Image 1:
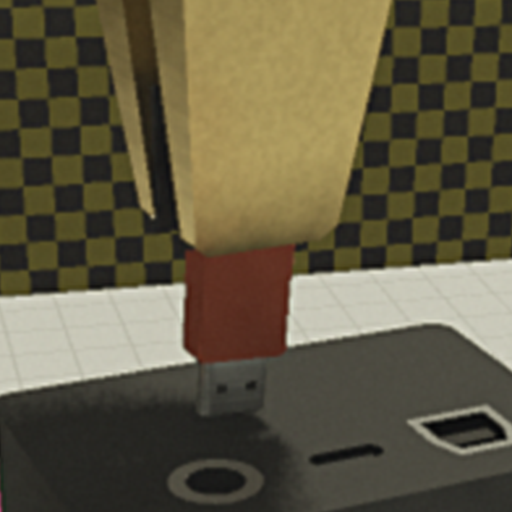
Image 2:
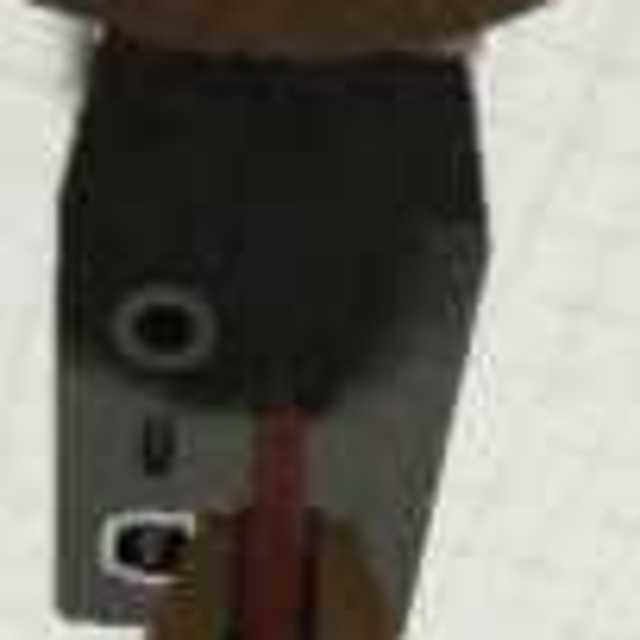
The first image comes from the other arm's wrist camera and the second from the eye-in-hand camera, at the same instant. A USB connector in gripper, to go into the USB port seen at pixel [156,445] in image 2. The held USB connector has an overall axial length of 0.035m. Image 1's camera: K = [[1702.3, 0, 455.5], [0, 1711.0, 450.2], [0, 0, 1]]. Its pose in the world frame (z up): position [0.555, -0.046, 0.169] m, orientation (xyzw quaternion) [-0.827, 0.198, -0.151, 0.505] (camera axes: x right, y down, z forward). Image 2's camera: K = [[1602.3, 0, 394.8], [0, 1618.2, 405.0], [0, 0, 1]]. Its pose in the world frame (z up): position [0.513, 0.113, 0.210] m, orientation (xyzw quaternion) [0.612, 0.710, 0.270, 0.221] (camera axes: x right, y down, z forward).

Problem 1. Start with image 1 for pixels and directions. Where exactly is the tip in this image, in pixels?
(230, 410)

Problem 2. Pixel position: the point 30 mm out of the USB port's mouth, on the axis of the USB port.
(352, 196)

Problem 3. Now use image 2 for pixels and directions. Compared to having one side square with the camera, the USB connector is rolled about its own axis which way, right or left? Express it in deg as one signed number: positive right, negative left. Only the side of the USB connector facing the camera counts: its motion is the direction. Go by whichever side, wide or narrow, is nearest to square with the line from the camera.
1.1

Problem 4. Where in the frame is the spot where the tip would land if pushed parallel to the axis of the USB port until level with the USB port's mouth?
(279, 392)

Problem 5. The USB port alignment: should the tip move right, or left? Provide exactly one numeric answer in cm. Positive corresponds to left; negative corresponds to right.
1.22

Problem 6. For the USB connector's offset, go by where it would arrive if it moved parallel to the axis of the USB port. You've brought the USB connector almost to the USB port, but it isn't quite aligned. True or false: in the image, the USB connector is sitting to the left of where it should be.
False

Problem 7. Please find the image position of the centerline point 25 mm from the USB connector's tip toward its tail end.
(274, 601)

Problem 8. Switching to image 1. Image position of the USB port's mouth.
(346, 455)

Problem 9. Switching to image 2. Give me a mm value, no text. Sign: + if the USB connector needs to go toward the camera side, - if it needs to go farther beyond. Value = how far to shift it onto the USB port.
-9.0

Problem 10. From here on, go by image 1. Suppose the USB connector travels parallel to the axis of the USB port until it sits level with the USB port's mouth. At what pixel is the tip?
(230, 425)

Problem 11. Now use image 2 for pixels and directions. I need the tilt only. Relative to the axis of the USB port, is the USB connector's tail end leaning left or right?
right

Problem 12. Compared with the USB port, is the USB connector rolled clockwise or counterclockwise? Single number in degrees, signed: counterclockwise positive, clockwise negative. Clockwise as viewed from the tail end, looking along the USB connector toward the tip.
3.4

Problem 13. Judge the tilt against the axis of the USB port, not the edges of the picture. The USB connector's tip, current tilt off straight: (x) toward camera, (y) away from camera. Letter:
x

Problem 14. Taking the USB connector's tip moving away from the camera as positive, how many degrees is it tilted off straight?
-4.9°

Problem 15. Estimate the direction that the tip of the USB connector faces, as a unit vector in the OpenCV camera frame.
[-0.03, -0.72, 0.69]

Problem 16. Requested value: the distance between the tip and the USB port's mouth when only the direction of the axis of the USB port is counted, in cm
0.18 cm

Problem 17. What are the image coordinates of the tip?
(279, 404)
